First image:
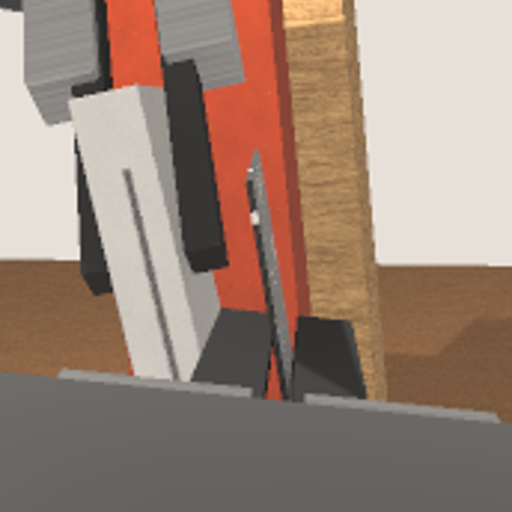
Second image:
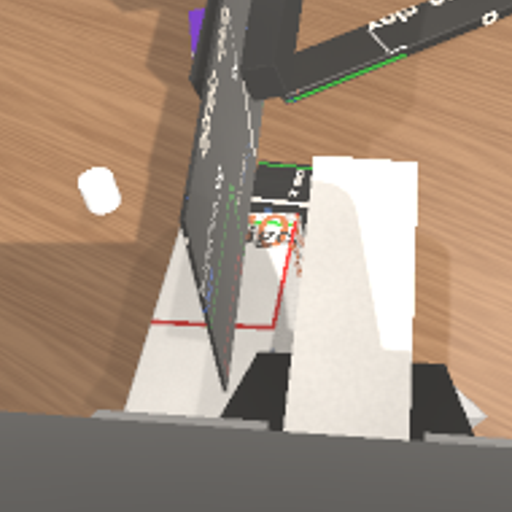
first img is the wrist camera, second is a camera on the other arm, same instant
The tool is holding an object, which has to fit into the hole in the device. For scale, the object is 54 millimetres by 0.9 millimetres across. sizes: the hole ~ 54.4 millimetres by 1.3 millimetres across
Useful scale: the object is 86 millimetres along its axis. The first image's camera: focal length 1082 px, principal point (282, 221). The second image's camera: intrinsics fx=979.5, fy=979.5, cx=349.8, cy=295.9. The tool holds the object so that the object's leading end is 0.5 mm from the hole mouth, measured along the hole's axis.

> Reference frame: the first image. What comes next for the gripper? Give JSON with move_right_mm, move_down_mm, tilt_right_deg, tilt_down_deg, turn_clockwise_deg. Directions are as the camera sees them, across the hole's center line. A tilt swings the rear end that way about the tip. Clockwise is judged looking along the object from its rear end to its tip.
{"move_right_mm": -25.4, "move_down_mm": 4.4, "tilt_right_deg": -2, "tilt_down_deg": 0, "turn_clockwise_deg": -3}
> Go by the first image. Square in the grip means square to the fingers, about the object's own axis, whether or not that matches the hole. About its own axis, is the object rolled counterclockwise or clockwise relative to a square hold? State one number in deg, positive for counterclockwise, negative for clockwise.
15
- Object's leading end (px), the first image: (277, 277)
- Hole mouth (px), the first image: (156, 297)
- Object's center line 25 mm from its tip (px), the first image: (278, 299)
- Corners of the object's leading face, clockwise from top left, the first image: (255, 156), (260, 155), (299, 394), (295, 395)
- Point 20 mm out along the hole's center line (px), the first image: (142, 315)
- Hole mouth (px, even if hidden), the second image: (348, 326)
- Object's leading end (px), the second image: (206, 317)
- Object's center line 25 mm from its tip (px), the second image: (221, 212)
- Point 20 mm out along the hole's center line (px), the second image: (354, 238)
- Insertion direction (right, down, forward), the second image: [-0.06, 0.82, -0.57]
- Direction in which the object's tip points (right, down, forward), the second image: [-0.04, 0.81, -0.58]
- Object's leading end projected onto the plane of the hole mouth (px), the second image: (205, 319)
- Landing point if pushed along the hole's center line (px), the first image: (277, 276)
